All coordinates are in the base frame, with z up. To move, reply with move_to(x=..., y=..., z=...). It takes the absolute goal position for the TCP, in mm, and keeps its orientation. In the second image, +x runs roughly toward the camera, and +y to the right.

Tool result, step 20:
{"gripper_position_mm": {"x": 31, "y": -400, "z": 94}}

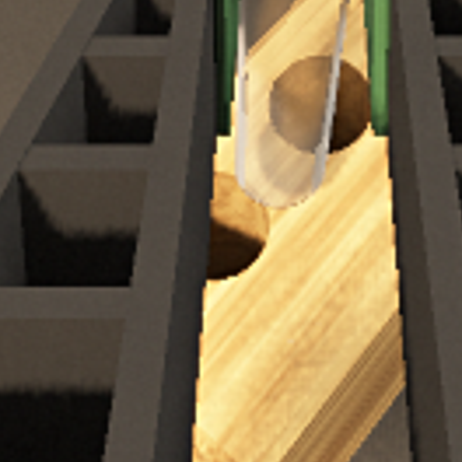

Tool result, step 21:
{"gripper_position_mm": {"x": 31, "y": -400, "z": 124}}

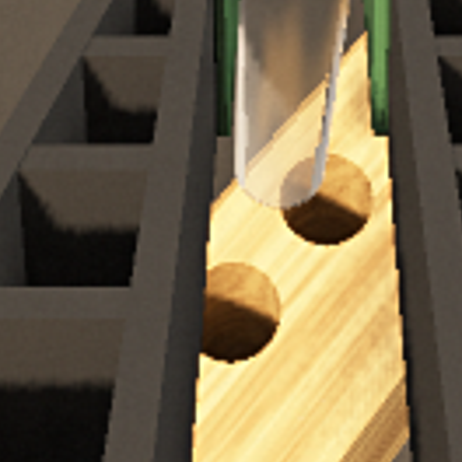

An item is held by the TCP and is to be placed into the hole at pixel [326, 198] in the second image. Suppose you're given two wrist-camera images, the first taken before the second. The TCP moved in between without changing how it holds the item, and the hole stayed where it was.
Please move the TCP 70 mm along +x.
move_to(x=101, y=-400, z=124)
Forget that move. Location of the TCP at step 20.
{"x": 31, "y": -400, "z": 94}
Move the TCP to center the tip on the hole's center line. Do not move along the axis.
move_to(x=20, y=-396, z=124)
